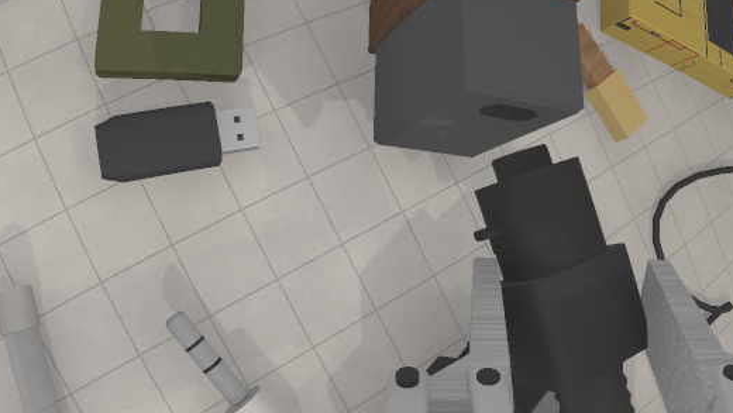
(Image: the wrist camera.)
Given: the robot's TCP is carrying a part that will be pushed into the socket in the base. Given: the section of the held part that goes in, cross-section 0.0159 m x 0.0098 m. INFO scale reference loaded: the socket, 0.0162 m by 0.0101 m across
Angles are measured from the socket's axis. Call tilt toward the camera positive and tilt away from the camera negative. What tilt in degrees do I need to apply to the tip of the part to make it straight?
-12°
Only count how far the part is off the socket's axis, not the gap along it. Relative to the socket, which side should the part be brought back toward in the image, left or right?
Left
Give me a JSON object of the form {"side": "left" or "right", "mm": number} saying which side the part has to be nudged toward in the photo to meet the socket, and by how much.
{"side": "left", "mm": 2}
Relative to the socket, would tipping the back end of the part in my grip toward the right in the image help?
No
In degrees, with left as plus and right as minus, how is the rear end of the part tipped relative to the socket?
-18°
